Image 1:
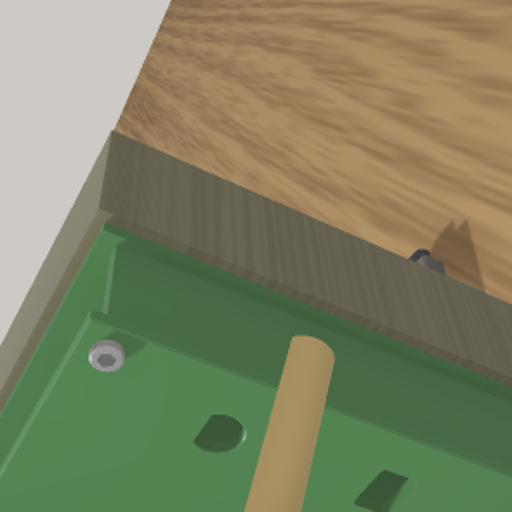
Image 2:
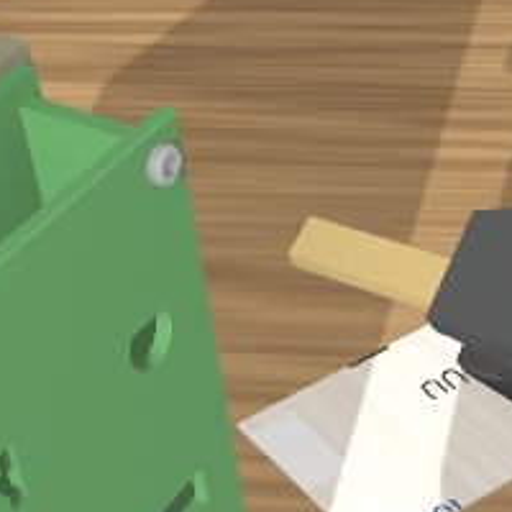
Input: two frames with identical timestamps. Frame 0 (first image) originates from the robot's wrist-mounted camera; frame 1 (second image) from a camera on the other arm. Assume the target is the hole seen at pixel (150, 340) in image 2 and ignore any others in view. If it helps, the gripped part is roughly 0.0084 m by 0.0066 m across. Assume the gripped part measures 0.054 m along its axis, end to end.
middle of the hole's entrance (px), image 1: [217, 434]
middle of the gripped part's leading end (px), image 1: [307, 354]
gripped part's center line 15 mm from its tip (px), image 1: [287, 432]
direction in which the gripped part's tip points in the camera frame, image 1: [0.26, -0.63, 0.74]
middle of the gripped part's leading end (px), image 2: [307, 242]
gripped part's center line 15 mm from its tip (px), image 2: [376, 264]
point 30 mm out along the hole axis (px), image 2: [326, 403]
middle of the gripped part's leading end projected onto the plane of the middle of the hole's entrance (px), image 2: [262, 228]
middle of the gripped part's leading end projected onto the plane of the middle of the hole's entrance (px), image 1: [302, 319]
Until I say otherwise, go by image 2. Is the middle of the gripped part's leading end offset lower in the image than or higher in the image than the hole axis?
higher
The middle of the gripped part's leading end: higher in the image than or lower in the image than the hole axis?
higher
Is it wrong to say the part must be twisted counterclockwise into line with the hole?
Yes
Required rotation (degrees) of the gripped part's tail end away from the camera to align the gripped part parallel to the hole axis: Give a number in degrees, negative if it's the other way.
17
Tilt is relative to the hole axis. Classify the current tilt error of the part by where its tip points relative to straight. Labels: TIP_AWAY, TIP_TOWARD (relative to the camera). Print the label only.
TIP_AWAY
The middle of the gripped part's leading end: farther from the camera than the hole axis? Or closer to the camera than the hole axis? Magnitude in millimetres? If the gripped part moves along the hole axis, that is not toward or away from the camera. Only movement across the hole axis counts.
21 mm farther
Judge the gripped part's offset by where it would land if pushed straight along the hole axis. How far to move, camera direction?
21 mm toward the camera.
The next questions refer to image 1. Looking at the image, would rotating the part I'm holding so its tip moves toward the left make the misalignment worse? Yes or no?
No
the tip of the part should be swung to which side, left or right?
left
